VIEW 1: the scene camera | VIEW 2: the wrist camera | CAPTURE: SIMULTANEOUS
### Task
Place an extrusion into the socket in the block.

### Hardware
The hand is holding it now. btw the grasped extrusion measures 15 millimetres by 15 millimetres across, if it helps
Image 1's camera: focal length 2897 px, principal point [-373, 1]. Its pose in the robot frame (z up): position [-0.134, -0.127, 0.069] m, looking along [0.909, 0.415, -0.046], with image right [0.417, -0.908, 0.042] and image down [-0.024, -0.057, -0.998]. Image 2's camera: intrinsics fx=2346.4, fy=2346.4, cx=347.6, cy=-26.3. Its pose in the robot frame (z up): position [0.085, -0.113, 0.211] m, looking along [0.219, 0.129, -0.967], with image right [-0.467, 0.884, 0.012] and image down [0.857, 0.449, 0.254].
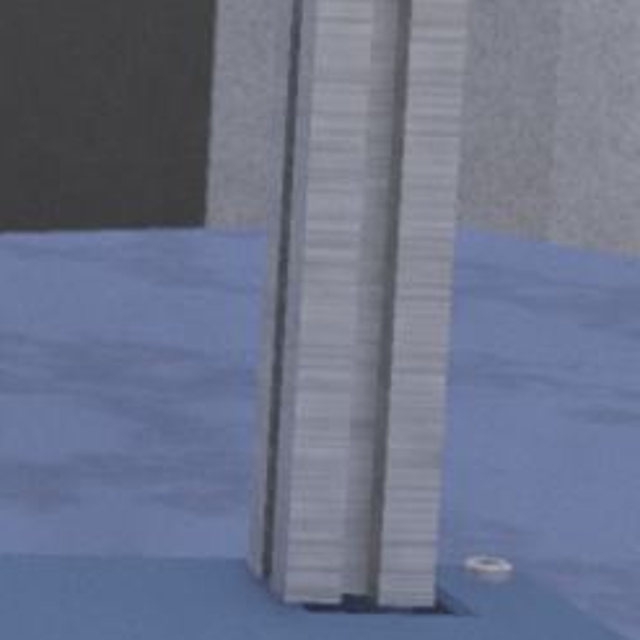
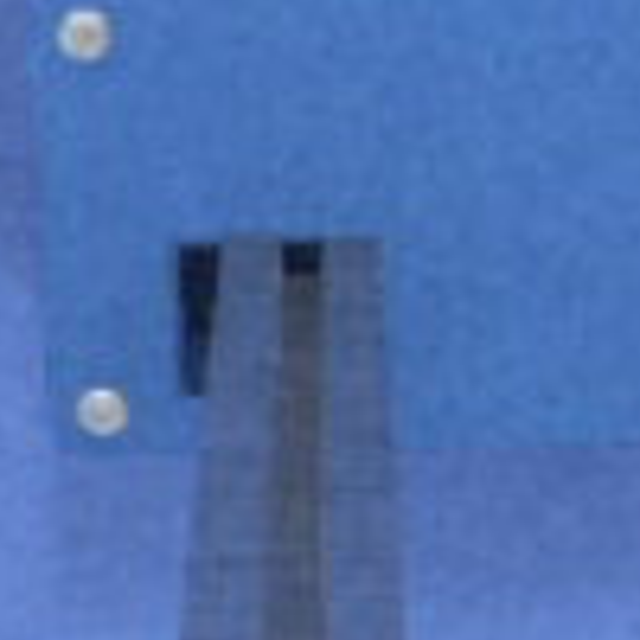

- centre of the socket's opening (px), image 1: [366, 592]
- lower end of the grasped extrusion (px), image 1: [338, 585]
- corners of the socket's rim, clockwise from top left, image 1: [269, 571], [415, 575], [469, 614], [315, 610]
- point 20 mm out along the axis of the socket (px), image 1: [377, 400]
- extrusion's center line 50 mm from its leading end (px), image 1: [364, 100]
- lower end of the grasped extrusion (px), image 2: [300, 307]
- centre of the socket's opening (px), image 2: [262, 324]
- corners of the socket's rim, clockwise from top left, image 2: [178, 249], [341, 246], [344, 397], [183, 400]
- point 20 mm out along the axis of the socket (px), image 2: [256, 412]
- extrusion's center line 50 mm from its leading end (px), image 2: [294, 562]
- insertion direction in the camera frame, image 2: [-0.01, -0.25, 0.97]
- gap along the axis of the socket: 1 mm
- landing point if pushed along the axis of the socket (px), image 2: [300, 302]
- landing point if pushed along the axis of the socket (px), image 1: [337, 596]
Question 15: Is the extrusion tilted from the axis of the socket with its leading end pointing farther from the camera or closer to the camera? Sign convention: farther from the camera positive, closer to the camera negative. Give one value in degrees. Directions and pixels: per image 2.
0
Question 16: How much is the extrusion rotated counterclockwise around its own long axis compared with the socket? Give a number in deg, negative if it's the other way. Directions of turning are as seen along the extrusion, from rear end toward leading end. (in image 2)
-2
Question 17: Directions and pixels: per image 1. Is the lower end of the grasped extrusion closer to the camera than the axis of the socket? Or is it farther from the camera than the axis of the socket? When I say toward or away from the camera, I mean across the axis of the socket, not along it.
closer
